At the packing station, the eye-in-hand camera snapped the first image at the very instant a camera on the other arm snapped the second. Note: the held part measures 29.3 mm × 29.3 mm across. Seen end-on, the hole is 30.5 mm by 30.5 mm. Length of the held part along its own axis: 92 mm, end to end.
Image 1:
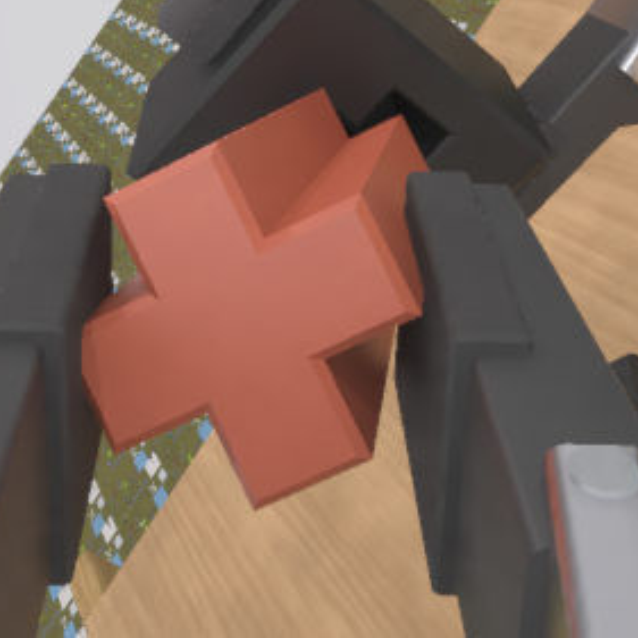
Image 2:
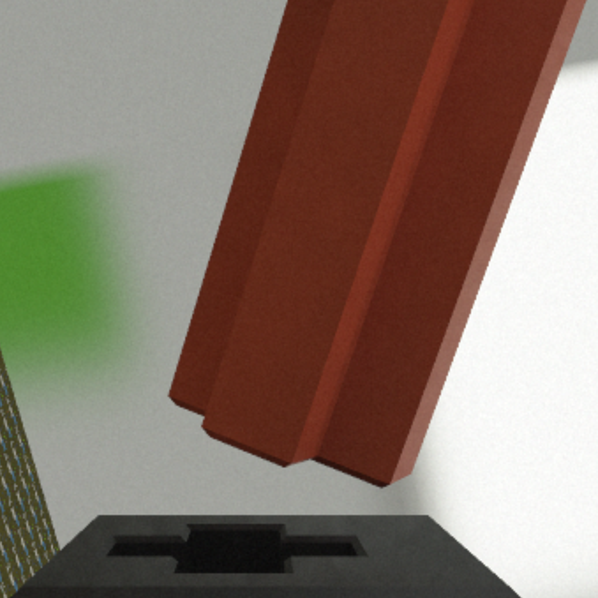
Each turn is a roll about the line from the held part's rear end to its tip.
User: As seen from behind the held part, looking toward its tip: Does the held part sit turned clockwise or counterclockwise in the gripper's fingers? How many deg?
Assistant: 28° counterclockwise
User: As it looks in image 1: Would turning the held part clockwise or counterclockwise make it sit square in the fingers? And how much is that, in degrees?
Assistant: 28° clockwise
